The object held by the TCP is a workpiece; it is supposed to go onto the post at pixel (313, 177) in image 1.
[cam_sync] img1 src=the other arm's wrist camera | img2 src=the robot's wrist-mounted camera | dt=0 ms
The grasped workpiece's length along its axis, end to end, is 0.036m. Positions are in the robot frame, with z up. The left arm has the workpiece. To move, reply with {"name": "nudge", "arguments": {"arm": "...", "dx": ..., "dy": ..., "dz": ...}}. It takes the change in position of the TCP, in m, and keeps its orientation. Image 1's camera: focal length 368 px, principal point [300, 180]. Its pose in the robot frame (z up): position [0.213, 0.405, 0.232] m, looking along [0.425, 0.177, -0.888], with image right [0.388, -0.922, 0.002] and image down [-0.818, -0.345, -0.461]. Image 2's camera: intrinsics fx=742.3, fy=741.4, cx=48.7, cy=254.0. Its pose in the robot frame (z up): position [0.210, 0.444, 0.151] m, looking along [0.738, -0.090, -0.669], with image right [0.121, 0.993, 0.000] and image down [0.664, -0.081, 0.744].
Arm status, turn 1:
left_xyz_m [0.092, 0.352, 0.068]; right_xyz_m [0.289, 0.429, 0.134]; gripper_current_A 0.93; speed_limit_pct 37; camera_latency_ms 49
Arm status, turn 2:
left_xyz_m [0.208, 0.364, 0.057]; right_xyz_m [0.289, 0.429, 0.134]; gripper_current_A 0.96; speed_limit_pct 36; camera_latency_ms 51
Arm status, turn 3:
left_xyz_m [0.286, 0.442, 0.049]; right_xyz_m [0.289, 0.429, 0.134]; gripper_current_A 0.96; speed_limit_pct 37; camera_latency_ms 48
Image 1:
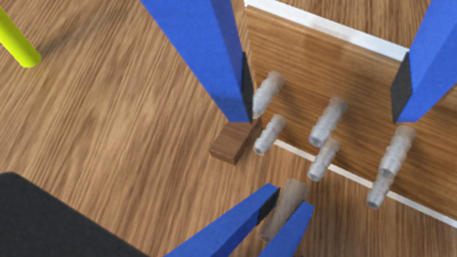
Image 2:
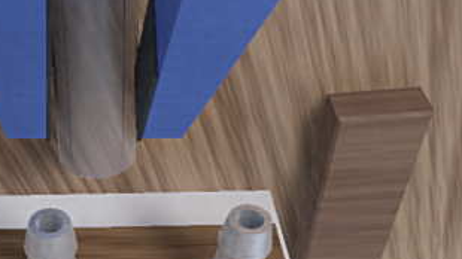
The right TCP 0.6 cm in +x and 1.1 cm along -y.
{"name": "nudge", "arguments": {"arm": "right", "dx": 0.006, "dy": -0.011, "dz": 0.000}}
